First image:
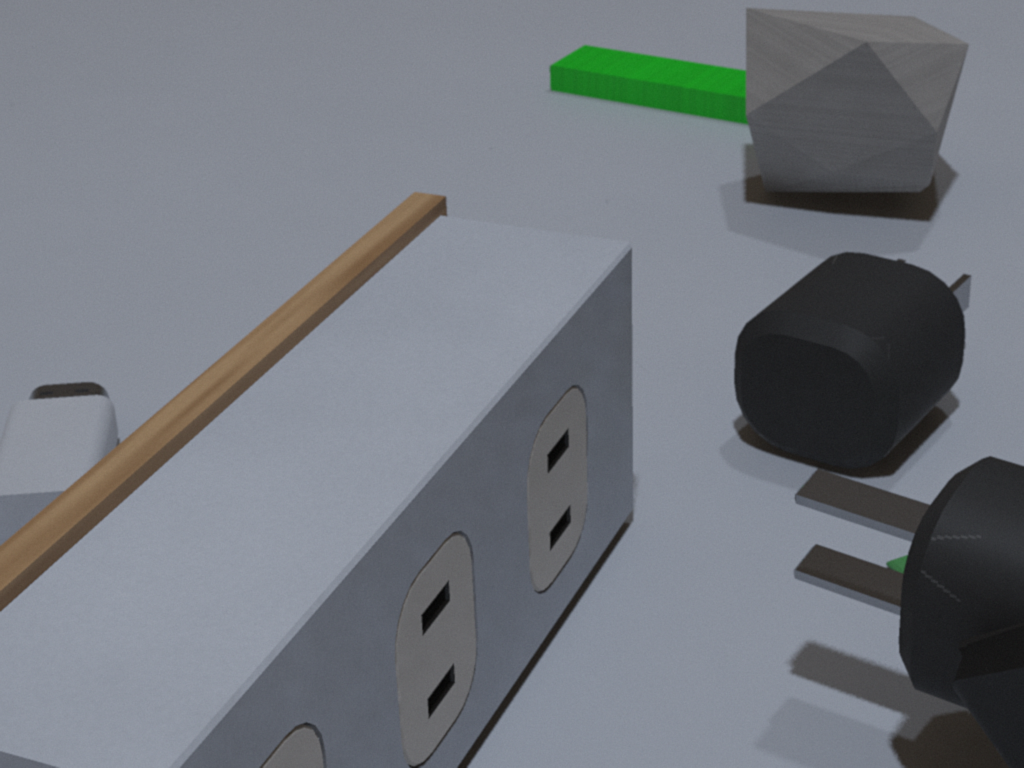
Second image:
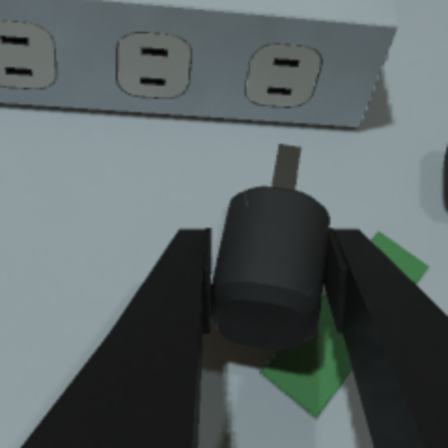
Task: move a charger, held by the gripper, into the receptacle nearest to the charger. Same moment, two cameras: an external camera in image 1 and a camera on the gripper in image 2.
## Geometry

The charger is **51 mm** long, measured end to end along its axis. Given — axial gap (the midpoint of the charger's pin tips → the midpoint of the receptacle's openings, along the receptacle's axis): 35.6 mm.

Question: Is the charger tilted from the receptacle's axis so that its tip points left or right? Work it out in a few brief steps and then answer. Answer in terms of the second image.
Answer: Tip at x=288, y=160
50 mm back along its center line: x=261, y=324
If it were straight, that would be at x=302, y=326
The difference has a component of 40.7 px left
At about 4.23 px/mm, that's 40.7 / 4.23 = 9.6 mm
Its tail end leans asin(9.6 / 50) = 11° that way, so its tip points right
Answer: Right
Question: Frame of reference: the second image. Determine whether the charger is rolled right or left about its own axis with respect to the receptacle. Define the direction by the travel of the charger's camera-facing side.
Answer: Left
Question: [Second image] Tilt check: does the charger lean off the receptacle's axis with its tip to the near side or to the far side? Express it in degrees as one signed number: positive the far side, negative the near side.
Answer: +1
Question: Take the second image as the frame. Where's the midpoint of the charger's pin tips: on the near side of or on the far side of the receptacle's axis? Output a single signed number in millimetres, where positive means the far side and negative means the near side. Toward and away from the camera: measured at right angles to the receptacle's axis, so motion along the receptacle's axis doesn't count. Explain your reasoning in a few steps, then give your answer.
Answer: The second image: tip at x=288, y=160, receptacle at x=282, y=77
The first image: tip at x=803, y=523, receptacle at x=559, y=489
Let g be the gap along the axis, d the offset away from the second image's camera, and s the offset to the right in the second image
s ≈ -0.5 mm
In the second image it looks 23.2 mm out along the axis: 0.71 g + 0.7 d = 23.2
In the first image it looks 32.7 mm out along the axis: 0.94 g + 0.24 d + 0.22 s = 32.7
Solving: g = 35.7 mm, d = -3.0 mm
Answer: -3.0
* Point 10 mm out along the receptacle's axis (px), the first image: x=626, y=502
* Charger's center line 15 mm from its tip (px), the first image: x=908, y=558
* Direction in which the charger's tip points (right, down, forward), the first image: [-0.83, -0.27, 0.50]
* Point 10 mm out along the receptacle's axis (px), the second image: x=284, y=100
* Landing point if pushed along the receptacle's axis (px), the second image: x=280, y=70
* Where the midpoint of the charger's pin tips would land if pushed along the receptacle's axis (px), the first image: x=555, y=475
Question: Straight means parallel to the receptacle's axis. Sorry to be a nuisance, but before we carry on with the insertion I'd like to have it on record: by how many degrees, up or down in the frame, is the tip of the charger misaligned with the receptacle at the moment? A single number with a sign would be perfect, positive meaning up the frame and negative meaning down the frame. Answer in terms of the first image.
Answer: +7°
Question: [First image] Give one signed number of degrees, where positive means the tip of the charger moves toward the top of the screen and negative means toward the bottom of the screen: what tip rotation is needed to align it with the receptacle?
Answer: -7
